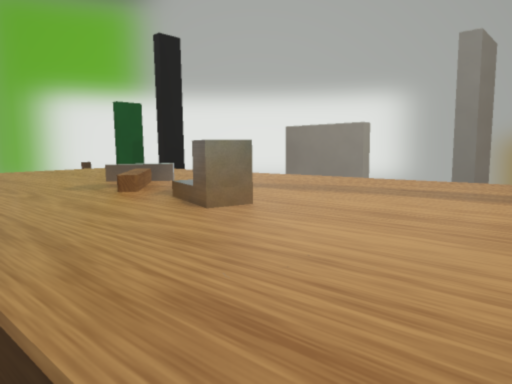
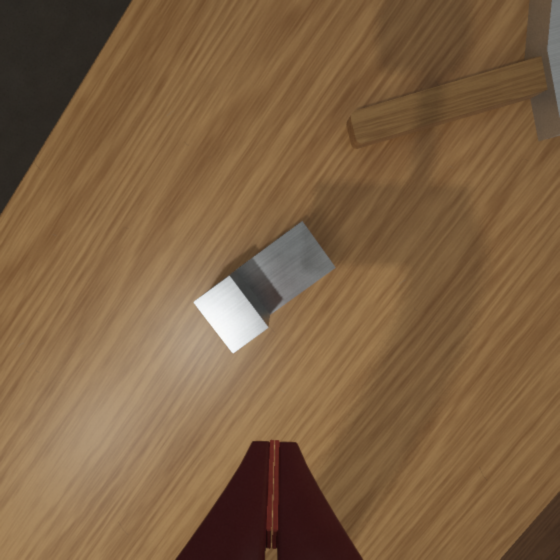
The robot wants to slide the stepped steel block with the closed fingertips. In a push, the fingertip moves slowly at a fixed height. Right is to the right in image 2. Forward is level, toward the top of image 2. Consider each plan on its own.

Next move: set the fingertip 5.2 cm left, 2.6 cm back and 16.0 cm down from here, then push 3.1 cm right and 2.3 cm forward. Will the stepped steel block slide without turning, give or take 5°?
No

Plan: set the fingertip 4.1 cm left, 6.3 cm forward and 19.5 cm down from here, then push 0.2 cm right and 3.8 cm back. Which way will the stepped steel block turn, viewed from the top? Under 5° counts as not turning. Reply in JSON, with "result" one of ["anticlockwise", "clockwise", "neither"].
{"result": "anticlockwise"}

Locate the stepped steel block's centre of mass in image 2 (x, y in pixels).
[255, 291]

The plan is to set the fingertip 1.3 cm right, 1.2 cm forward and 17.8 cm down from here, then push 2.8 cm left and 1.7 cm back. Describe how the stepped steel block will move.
It slides, and turns clockwise by about 30° (seen from above).

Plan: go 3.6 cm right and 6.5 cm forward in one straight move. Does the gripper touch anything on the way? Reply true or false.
false

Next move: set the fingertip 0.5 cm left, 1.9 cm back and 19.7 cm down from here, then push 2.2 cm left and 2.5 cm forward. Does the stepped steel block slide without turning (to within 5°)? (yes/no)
no

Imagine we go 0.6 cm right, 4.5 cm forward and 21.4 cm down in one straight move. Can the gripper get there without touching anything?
No

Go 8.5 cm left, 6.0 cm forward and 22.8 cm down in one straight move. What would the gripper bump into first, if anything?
The stepped steel block

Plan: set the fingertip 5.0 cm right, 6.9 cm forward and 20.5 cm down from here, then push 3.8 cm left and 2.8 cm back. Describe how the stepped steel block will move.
It slides along with almost no turn.

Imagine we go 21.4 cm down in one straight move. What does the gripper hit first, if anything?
The stepped steel block

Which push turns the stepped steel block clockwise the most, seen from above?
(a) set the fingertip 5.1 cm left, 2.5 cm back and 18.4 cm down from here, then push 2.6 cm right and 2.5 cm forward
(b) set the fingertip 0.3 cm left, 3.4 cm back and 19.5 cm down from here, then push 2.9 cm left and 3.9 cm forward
(b)
